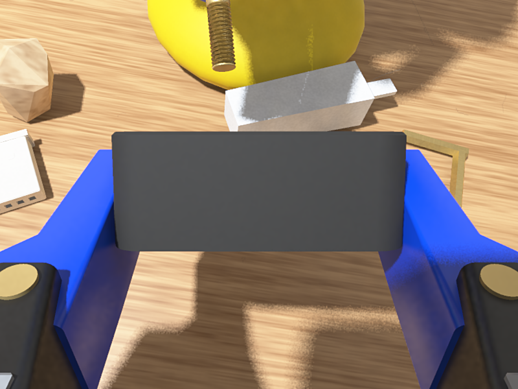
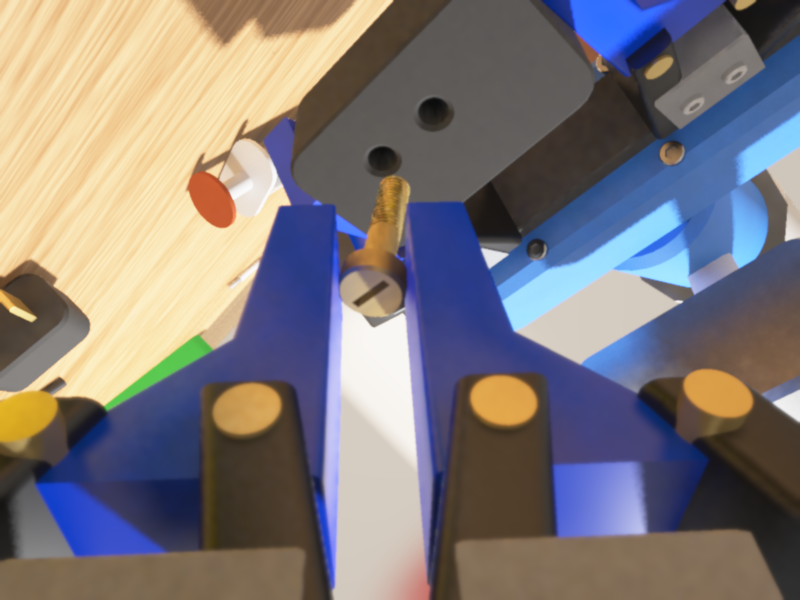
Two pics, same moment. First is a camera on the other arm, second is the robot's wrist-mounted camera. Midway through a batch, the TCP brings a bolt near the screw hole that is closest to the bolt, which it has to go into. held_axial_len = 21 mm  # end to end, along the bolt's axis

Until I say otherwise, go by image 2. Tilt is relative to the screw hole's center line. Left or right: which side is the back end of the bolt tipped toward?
Left

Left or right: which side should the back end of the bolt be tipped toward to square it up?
Right

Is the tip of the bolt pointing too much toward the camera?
No

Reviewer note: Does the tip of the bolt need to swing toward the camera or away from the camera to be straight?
The tip needs to swing 2° toward the camera.

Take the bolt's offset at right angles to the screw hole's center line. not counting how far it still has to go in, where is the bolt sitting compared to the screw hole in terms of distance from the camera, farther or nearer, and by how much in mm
nearer, 2.7 mm

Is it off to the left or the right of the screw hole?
right

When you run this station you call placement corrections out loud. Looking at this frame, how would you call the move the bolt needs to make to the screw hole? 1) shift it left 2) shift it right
1
